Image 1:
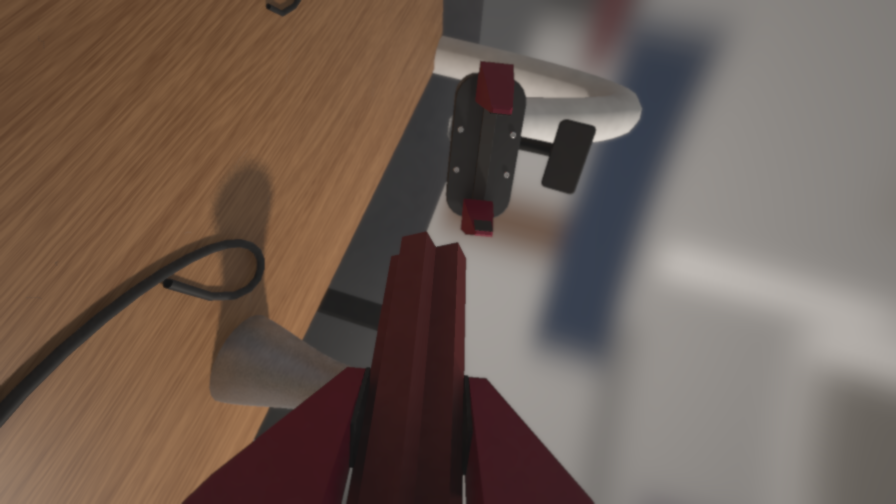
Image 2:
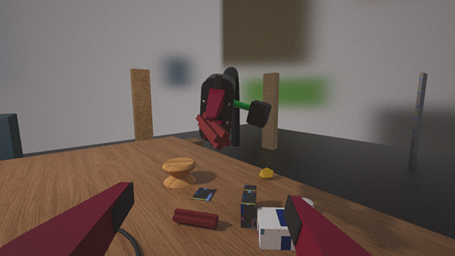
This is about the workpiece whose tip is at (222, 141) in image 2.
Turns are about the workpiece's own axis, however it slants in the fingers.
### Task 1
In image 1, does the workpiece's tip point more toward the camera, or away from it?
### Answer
Away
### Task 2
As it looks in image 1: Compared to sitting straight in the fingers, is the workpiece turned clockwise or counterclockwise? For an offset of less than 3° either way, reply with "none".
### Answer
Counterclockwise
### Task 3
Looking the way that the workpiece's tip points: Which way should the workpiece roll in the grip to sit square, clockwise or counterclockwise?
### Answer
Clockwise
